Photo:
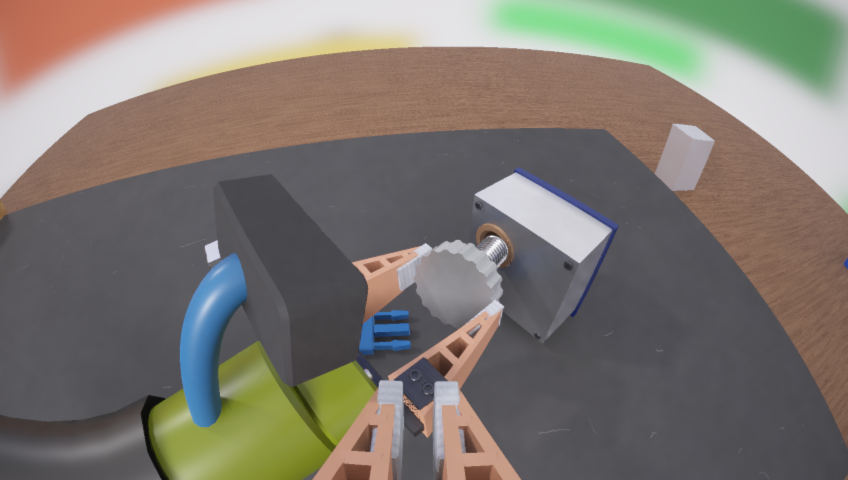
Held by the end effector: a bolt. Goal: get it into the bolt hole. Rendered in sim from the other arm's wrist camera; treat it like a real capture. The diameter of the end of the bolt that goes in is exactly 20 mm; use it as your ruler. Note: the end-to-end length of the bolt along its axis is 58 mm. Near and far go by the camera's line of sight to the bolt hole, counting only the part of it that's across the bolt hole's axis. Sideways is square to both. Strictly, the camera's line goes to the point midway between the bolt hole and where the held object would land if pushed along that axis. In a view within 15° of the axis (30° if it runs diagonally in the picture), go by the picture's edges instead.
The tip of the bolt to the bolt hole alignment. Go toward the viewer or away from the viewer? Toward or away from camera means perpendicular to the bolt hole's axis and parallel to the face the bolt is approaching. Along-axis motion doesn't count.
away

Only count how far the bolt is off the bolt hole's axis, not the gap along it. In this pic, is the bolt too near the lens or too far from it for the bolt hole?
Too near

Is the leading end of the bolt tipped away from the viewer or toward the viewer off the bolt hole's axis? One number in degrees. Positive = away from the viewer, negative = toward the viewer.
20.1

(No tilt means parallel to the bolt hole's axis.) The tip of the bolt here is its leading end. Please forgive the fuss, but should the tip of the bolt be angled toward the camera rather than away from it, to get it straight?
Yes
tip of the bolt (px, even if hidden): [494, 249]
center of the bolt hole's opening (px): [493, 246]
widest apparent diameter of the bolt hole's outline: 30 px
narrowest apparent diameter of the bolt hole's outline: 18 px
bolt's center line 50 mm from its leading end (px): [459, 284]
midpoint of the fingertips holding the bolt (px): [461, 283]
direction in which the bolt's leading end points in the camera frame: [0.55, -0.36, 0.76]
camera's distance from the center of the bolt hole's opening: 24.3 cm
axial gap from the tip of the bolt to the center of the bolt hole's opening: 4.5 mm
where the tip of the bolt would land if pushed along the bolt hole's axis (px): [499, 246]
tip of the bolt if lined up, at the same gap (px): [488, 249]
